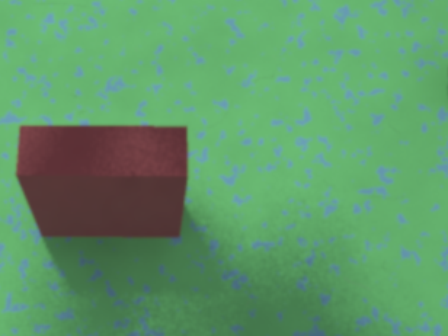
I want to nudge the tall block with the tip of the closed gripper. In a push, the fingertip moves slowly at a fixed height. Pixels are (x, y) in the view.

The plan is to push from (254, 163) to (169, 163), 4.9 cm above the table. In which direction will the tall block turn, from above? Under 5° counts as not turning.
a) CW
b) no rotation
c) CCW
b
